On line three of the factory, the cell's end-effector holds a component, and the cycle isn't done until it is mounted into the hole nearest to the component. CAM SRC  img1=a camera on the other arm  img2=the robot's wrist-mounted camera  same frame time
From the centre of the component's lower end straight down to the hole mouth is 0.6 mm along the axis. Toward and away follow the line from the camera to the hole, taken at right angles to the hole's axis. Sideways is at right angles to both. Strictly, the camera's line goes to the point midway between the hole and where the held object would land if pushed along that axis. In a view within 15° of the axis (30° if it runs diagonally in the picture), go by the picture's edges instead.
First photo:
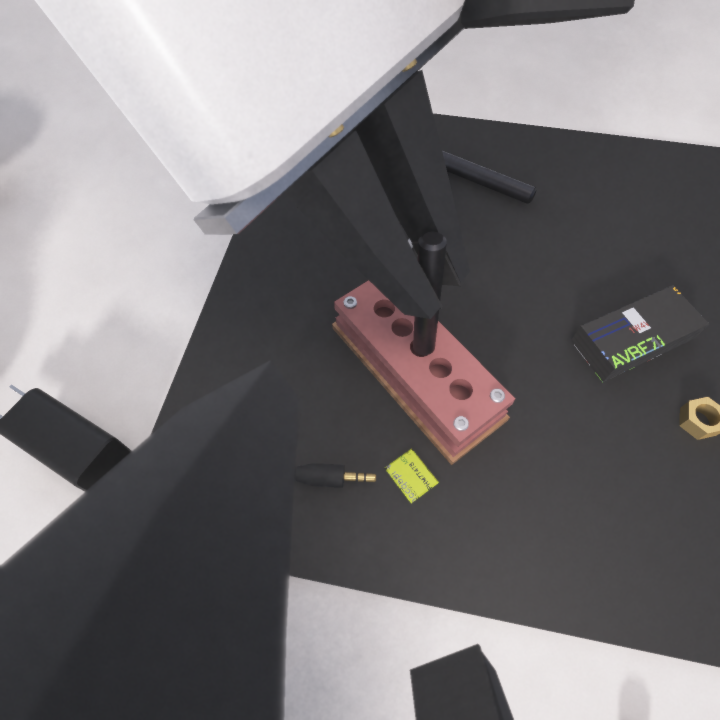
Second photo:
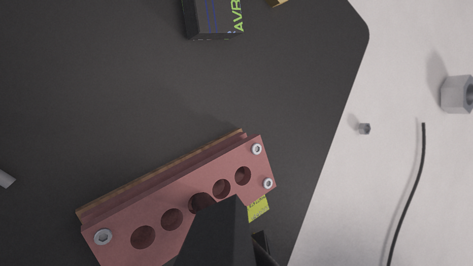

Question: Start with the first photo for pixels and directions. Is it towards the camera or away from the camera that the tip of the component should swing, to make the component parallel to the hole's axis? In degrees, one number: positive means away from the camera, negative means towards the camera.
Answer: 7

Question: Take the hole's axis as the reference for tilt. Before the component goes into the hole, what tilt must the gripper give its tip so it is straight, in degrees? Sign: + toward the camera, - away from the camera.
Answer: -7°

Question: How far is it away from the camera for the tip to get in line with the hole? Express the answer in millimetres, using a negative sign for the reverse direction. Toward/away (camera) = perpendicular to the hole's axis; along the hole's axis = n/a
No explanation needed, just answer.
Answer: 1

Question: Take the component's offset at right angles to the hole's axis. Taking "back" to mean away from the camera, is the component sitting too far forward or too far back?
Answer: too far forward

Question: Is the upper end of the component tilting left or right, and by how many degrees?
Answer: Left, 3 degrees

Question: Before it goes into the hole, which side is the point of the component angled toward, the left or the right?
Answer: It's angled toward the right.
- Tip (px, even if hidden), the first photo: [423, 348]
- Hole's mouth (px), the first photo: [421, 347]
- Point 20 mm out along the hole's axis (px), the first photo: [425, 323]
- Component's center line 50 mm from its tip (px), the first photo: [430, 266]
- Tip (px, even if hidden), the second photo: [201, 201]
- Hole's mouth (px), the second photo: [198, 203]
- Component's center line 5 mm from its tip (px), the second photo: [204, 205]
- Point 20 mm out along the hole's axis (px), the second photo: [217, 219]
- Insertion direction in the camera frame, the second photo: [-0.52, -0.08, 0.85]
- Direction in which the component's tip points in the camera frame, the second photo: [-0.40, -0.08, 0.91]
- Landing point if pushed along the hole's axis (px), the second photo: [200, 201]
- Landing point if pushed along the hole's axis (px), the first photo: [423, 349]

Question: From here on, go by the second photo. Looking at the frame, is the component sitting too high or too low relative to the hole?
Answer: Too high
